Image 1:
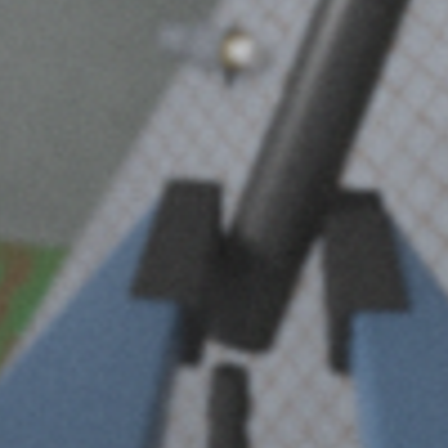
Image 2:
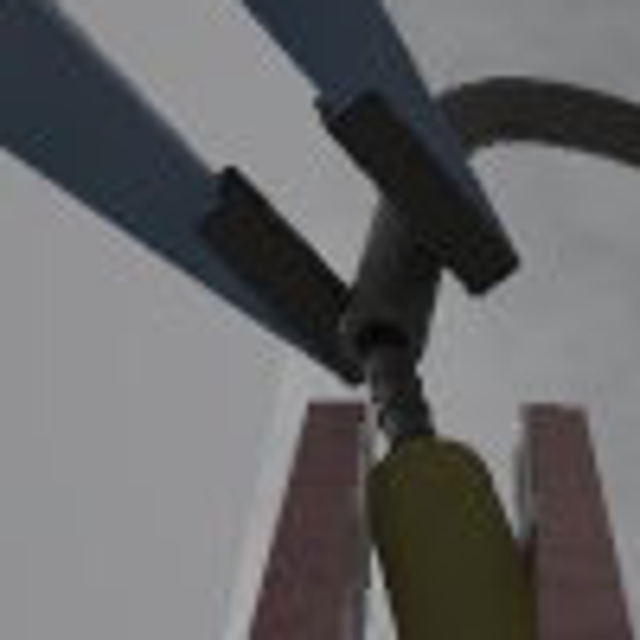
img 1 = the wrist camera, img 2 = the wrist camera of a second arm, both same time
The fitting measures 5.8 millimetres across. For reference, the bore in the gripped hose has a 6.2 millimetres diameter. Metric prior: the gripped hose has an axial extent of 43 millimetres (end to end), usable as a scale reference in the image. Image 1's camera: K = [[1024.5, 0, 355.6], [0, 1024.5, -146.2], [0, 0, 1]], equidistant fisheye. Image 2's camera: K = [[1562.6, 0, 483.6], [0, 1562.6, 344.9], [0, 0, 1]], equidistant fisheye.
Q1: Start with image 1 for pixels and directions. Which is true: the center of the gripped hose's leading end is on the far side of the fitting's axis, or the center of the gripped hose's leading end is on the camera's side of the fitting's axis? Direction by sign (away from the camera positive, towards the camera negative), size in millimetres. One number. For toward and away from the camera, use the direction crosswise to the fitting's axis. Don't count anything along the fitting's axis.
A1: 0
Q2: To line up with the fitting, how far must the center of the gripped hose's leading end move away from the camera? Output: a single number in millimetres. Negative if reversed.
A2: 0
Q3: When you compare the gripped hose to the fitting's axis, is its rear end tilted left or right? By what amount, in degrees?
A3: 18° right
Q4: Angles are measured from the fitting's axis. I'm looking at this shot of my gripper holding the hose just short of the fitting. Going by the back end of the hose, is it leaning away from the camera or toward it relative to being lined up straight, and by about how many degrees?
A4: Away from the camera, 3°
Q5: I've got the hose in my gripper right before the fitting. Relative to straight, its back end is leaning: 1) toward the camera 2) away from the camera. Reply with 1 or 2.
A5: 2
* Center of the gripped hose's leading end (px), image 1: (231, 336)
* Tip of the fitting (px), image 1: (230, 368)
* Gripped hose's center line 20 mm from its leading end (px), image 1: (292, 183)
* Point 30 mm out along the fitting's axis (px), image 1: (239, 125)
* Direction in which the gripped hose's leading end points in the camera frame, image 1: [-0.36, 0.92, -0.16]
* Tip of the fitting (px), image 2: (387, 361)
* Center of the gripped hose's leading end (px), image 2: (381, 343)
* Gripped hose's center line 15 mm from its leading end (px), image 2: (400, 270)
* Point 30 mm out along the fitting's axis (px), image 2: (352, 248)
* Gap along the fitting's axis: 4 mm
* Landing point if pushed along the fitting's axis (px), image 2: (387, 361)
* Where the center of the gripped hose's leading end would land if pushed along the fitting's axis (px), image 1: (230, 368)
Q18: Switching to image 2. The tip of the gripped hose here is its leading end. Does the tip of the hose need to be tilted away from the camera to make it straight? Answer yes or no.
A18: no
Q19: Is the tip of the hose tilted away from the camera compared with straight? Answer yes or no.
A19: yes
